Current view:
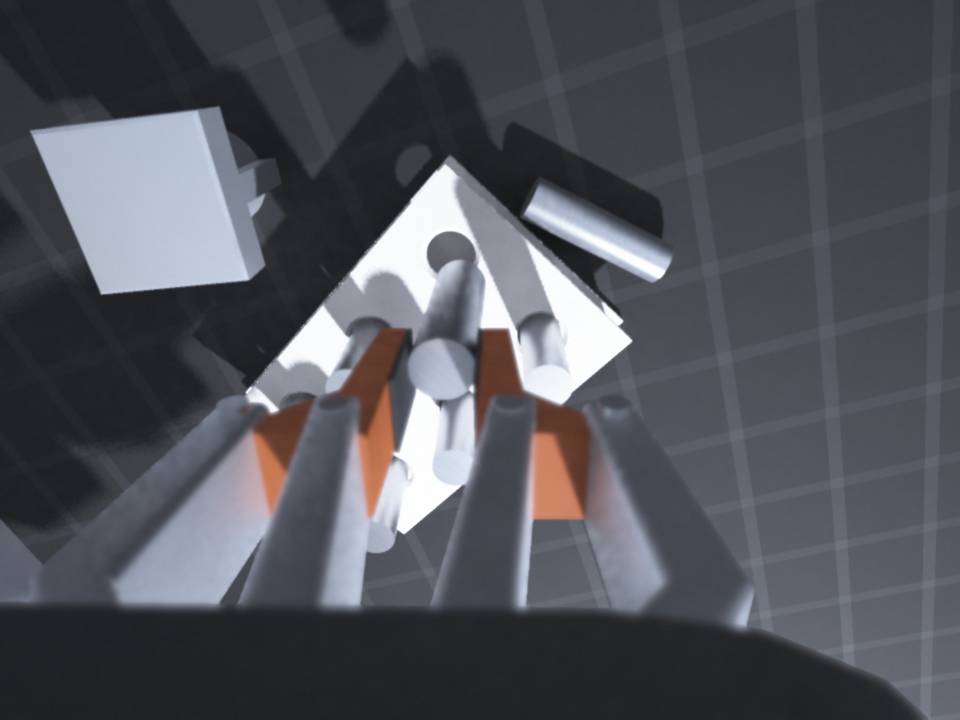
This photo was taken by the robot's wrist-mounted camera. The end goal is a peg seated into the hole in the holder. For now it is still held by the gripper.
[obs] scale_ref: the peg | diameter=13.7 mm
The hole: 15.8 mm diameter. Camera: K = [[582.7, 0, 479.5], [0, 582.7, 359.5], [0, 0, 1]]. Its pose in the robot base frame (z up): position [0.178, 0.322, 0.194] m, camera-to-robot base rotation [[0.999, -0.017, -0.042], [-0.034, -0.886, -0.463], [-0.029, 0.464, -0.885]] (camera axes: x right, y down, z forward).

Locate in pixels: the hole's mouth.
(450, 256)

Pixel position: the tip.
(461, 284)

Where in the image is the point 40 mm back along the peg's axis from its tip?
(446, 350)

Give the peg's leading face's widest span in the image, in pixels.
50 px

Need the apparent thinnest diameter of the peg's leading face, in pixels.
47 px

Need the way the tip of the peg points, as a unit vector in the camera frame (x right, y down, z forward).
[0.05, -0.46, 0.88]

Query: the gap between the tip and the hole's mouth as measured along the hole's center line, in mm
24.7 mm

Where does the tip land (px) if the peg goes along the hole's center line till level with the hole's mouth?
(465, 256)

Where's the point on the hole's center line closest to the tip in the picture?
(443, 284)

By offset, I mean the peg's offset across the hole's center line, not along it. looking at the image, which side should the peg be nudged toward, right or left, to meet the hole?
left

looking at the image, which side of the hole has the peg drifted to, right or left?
right

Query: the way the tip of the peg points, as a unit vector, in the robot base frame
[0.02, 0.00, -1.00]

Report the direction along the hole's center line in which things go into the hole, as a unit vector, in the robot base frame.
[0.00, 0.00, -1.00]

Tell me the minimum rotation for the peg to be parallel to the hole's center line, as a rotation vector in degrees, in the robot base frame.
[0, 1, 0]

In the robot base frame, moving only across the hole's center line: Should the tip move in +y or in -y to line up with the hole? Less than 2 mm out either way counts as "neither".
neither

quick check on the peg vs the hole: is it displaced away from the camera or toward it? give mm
toward the camera, 1.0 mm

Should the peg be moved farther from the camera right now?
Yes

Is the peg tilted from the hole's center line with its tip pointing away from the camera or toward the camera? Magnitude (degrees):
0 deg

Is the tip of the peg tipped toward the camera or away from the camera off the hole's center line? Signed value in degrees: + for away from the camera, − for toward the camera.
0

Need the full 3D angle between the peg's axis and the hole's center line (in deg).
1 deg
